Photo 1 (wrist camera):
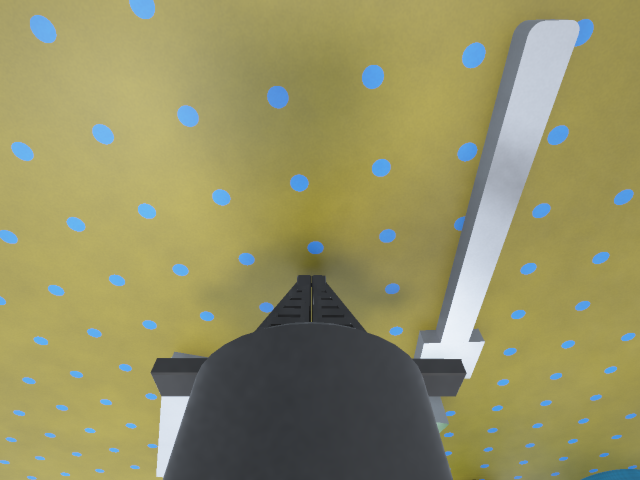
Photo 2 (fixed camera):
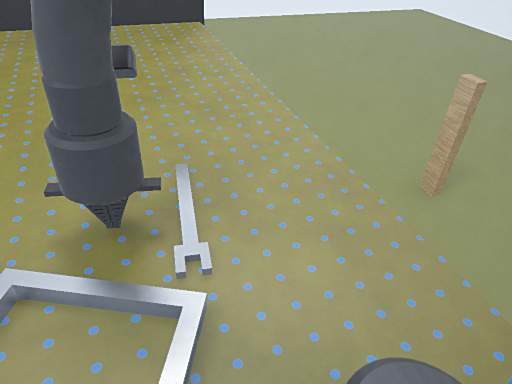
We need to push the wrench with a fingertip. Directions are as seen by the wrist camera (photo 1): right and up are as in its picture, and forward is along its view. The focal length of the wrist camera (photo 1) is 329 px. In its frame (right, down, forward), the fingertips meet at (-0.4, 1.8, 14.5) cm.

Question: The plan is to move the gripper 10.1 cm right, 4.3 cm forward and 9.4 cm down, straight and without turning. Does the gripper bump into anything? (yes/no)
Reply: no
